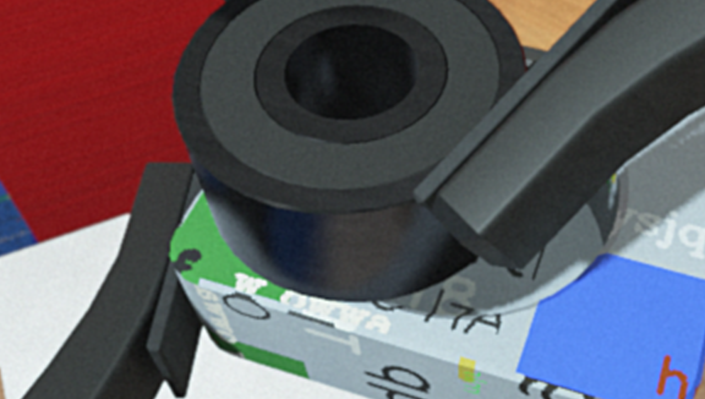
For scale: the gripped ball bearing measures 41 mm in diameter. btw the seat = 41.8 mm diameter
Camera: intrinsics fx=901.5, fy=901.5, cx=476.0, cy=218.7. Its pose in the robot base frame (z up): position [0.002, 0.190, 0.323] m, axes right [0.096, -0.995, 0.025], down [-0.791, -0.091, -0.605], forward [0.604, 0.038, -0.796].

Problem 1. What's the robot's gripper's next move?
Move the gripped ball bearing 12.8 mm right and 1.5 mm toward the camera. Then push it straight in.
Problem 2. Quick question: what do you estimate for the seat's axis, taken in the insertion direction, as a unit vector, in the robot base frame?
[0.03, -0.01, -1.00]
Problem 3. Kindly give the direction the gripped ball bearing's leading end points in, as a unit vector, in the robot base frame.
[0.03, -0.01, -1.00]
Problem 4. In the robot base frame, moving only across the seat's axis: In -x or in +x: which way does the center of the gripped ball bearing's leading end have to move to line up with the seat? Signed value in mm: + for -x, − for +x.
-1.0
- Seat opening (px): (463, 174)
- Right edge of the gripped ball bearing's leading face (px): (519, 157)
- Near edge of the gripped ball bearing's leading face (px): (370, 301)
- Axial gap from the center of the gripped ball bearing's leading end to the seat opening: 0.9 mm
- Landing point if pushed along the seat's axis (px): (366, 172)
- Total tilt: 0°
